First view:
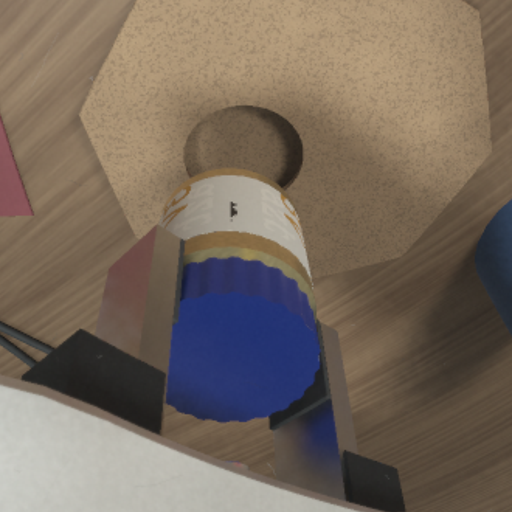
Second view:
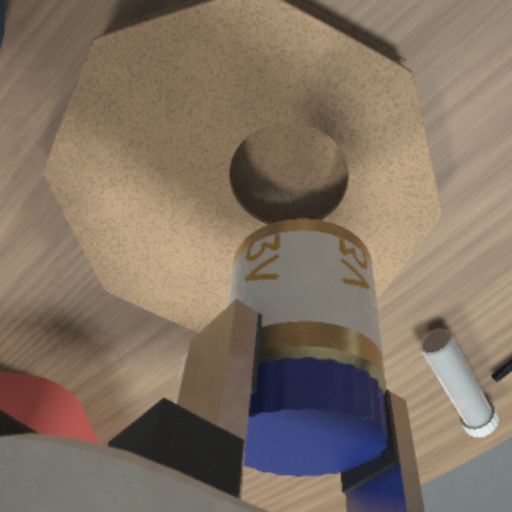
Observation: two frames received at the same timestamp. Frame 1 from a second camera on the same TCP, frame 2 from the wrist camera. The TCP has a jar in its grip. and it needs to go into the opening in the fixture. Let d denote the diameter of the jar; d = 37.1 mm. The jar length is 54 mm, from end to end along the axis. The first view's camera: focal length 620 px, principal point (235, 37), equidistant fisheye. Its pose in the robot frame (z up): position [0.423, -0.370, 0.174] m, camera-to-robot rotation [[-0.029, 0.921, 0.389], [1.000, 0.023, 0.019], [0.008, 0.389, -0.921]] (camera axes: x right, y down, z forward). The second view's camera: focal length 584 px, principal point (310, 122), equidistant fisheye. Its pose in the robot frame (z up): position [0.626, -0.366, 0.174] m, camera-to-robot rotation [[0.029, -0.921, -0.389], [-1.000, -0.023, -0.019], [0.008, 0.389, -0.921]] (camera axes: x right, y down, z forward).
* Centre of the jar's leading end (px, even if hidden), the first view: (229, 227)
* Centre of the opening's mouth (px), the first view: (243, 157)
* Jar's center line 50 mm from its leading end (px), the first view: (228, 350)
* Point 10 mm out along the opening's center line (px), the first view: (244, 175)
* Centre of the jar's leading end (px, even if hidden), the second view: (302, 263)
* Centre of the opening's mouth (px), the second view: (288, 177)
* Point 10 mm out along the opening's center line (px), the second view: (288, 193)
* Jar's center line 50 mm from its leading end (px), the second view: (303, 431)
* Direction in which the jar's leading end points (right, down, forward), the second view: [-0.01, -0.55, 0.83]
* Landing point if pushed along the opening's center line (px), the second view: (302, 190)
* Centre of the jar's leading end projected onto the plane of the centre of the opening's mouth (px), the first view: (229, 145)
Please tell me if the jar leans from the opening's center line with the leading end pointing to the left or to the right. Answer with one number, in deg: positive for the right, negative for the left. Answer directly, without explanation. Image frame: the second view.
-1
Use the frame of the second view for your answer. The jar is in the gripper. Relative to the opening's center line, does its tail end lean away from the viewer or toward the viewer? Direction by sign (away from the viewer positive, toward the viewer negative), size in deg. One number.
11
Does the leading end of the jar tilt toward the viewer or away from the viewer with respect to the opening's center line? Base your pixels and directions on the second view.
Toward
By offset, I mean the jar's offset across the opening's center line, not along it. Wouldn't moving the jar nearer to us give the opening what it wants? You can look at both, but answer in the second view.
Yes
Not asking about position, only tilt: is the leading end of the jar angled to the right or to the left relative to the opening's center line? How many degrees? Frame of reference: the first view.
0 deg
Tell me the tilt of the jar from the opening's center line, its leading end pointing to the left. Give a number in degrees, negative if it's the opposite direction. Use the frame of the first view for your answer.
0
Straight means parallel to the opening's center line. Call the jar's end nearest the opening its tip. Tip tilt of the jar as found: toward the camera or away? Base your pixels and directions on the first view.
As found, the tip is tilted 11° away from the camera.
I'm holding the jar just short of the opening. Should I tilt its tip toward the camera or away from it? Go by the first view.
Toward the camera.
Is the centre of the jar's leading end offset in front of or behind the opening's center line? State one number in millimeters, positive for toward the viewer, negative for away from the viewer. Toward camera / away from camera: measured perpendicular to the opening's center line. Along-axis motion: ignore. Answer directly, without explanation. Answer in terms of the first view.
4.7
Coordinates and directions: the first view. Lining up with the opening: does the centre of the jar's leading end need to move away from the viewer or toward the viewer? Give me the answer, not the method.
Away
